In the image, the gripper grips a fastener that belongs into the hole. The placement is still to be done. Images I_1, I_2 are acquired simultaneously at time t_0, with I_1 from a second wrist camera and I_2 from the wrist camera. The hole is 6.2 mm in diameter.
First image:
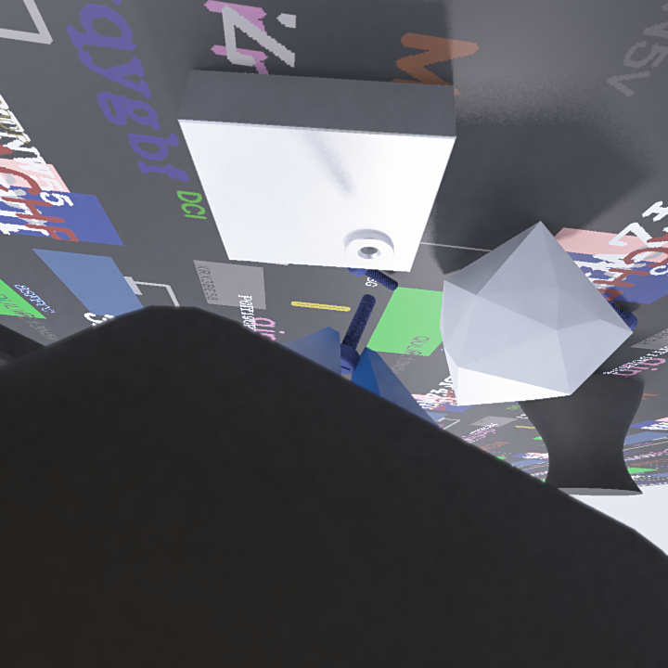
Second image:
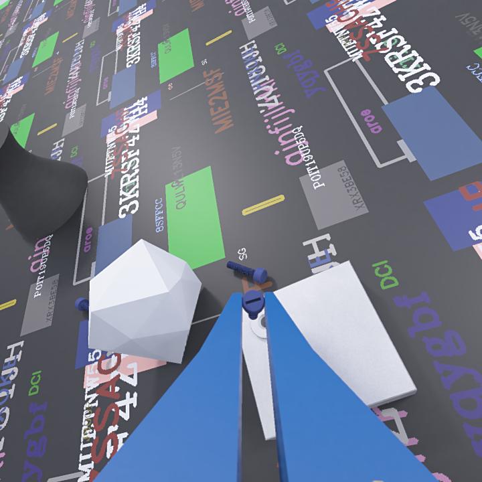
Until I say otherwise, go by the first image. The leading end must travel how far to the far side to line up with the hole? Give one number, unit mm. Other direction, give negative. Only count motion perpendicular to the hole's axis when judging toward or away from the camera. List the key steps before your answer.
The first image: leading end at [369, 298], hole at [369, 253]
The second image: leading end at [253, 315], hole at [265, 321]
Let g be the gap along the axis, d the offset away from the first image's camera, and s the offset to the right in the first image
s ≈ 0.7 mm
In the first image it looks 15.1 mm out along the axis: 0.84 g + 0.54 d = 15.1
In the second image it looks 6.3 mm out along the axis: 0.4 g + 0.82 d + 0.41 s = 6.3
Solving: g = 19.3 mm, d = -2.1 mm
So: 2.1

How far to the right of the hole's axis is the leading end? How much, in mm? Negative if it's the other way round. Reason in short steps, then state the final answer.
Leading end at [369, 298], hole at [369, 253]
Gap along the axis ≈ 19.2 mm
Pushed straight in, it lands at [371, 249]
Its miss has a component of 2.0 px right
Scale that way ≈ 2.83 px/mm
Offset = 2.0 / 2.83 = 0.7 mm
So: 0.7

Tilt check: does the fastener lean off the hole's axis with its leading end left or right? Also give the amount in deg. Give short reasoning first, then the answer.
Leading end at [369, 298]
20 mm back along its center line: [349, 345]
If it were straight, that would be at [367, 354]
The difference has a component of 18.4 px left
At about 3.16 px/mm, that's 18.4 / 3.16 = 5.8 mm
Its rear end leans asin(5.8 / 20) = 17° that way, so its leading end points right
So: right, 17 deg

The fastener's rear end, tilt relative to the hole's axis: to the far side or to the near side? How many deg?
near side, 12 deg

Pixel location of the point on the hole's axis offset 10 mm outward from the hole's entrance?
[368, 277]

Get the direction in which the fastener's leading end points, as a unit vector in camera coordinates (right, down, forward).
[0.36, -0.77, 0.52]

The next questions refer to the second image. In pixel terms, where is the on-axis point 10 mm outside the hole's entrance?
[259, 316]

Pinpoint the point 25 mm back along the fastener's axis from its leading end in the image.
[253, 302]

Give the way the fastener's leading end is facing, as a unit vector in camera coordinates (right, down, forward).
[0.03, 0.41, 0.91]

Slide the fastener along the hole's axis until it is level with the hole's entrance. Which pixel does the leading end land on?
[265, 325]
